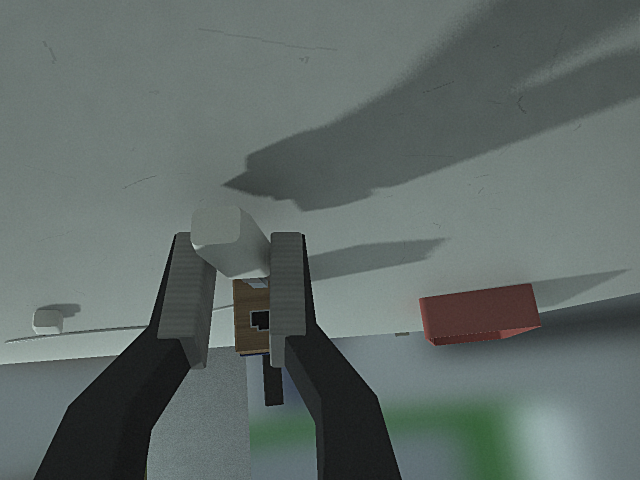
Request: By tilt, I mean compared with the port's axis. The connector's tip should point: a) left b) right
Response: a

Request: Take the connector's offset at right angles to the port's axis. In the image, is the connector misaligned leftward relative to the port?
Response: No

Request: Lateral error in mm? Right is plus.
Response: 2.4 mm

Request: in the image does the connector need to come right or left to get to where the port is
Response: left

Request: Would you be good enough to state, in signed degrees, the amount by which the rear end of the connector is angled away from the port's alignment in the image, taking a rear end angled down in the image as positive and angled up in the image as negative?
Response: -3°

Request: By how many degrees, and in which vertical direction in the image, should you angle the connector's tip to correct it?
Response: 3° up

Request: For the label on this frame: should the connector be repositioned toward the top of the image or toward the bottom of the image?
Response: Bottom

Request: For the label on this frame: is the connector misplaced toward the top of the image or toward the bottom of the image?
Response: Top

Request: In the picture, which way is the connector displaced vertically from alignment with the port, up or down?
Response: Up
